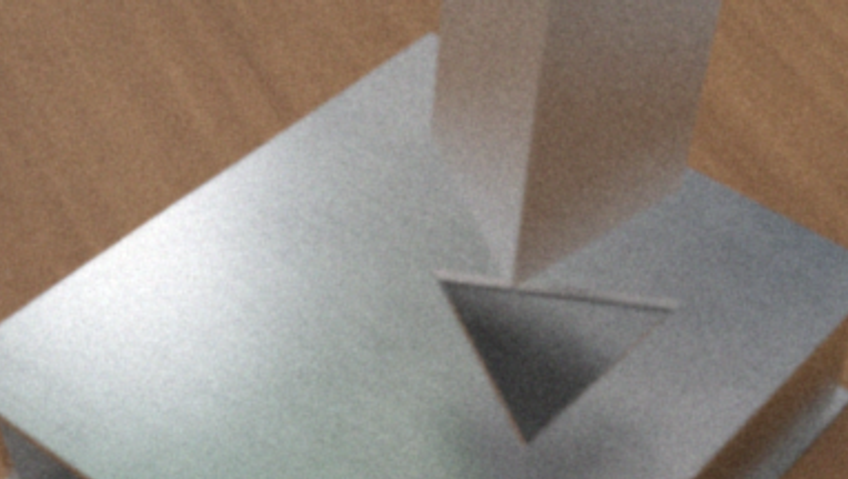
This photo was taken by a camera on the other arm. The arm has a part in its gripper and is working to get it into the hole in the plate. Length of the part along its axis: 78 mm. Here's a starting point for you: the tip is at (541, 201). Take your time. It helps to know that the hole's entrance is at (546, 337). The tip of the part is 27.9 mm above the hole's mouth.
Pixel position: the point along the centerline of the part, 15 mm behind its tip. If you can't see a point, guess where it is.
(555, 102)
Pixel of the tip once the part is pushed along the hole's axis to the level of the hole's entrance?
(535, 347)
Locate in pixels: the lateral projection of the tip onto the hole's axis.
(554, 190)
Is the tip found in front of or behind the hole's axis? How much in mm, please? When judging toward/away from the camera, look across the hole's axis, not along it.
2 mm in front
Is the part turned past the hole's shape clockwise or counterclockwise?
clockwise
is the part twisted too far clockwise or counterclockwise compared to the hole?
clockwise
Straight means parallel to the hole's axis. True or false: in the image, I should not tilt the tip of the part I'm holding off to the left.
True
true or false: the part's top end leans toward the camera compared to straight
false
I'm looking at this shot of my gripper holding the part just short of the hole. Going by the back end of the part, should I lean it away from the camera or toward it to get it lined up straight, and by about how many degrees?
Toward the camera, 6°
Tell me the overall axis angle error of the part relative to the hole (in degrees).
8
